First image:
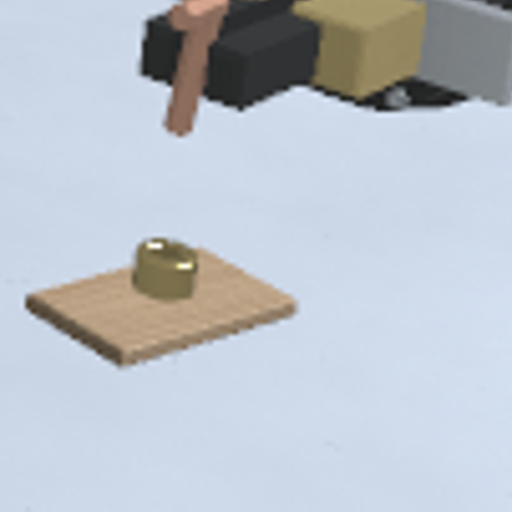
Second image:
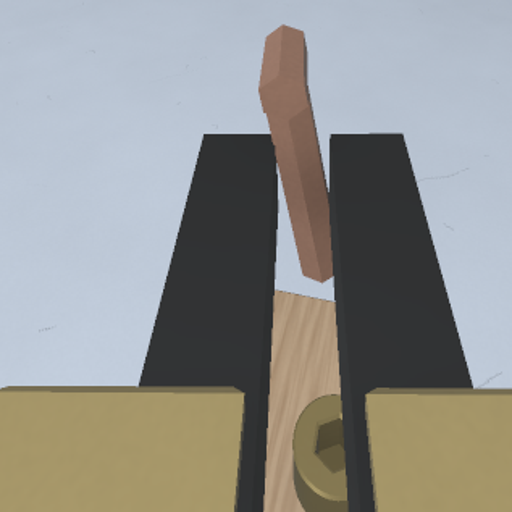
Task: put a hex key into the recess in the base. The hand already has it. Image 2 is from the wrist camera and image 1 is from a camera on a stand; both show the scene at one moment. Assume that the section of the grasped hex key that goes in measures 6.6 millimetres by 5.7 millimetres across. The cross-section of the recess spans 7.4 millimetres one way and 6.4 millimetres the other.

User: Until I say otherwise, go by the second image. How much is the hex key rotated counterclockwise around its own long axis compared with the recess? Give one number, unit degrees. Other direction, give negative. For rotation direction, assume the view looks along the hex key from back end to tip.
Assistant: 12

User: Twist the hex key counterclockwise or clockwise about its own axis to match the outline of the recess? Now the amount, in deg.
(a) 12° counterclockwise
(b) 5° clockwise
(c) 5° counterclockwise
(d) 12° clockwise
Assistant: d

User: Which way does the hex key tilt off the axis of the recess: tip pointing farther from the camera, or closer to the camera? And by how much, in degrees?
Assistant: closer, 1°

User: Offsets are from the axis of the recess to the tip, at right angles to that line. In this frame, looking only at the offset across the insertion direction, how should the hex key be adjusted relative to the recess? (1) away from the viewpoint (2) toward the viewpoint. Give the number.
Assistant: 2

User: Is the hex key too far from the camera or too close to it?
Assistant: Too far from the camera, by 5.9 mm.

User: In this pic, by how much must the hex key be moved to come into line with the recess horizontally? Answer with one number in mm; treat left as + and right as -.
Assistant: -2.8 mm

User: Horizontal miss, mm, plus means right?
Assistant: -2.8 mm
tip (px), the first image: (176, 129)
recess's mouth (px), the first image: (167, 251)
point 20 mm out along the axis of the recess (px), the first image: (177, 170)
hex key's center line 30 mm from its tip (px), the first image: (207, 11)
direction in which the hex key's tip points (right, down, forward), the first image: [-0.18, 0.91, 0.38]
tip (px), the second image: (321, 265)
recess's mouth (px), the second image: (336, 442)
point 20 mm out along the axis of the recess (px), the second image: (339, 362)
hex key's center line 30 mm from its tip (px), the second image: (286, 94)
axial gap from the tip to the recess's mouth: 32.2 mm
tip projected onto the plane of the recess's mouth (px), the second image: (320, 399)
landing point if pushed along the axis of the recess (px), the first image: (160, 262)

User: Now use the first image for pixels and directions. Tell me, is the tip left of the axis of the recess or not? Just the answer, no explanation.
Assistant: yes

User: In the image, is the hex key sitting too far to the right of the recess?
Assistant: No

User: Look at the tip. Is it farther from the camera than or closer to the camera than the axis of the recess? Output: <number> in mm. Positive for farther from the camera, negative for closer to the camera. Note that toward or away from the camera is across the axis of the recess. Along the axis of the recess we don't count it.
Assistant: -6.5

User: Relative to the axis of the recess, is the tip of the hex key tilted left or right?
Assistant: left

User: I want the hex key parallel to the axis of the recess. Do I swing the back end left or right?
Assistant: left
